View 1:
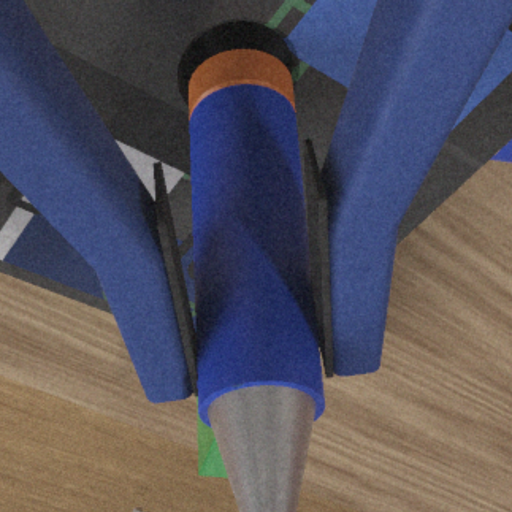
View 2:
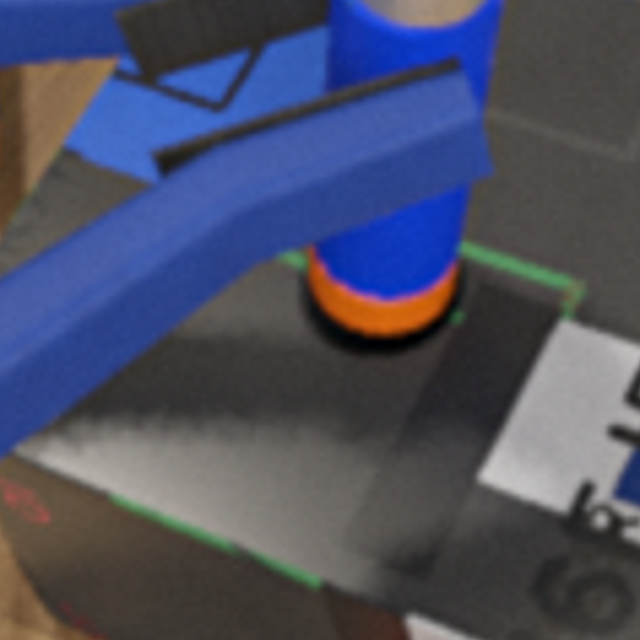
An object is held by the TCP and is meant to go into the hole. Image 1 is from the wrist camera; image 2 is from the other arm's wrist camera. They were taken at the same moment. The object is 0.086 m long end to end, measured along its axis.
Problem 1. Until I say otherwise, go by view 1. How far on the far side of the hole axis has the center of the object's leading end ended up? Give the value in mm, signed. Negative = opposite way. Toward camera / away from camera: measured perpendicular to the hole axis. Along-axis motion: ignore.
0.3
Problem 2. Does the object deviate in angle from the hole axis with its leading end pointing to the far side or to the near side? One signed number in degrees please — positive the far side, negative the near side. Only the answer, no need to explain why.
-10
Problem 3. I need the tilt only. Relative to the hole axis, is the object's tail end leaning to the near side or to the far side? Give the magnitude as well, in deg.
far side, 10°
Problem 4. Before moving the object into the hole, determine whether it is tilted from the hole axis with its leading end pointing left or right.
right
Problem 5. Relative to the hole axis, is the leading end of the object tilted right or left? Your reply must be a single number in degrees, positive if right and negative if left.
5
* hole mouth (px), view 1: (238, 74)
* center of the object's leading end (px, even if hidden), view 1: (240, 85)
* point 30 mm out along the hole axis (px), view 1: (260, 191)
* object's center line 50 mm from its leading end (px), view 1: (257, 343)
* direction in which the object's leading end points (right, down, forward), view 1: [-0.03, -0.88, 0.47]
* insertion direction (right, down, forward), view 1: [-0.09, -0.78, 0.62]
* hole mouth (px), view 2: (381, 284)
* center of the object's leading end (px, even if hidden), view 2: (381, 273)
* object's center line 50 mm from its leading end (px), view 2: (412, 29)
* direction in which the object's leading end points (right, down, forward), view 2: [-0.07, 0.57, 0.82]
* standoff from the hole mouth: 2.5 mm
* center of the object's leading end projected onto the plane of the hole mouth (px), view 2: (383, 284)
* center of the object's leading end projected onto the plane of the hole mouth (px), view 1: (238, 76)
